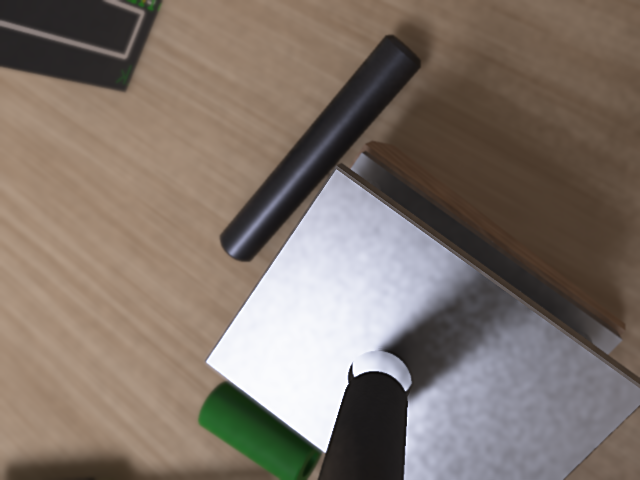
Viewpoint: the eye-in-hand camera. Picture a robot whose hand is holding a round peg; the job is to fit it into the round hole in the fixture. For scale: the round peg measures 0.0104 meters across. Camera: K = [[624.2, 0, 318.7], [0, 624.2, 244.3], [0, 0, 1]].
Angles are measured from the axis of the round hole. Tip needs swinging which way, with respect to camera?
Toward the camera.

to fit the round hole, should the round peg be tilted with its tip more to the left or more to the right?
right

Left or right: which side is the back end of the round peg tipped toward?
Right

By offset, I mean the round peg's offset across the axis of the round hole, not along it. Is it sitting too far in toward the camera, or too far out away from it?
Too far out away from it
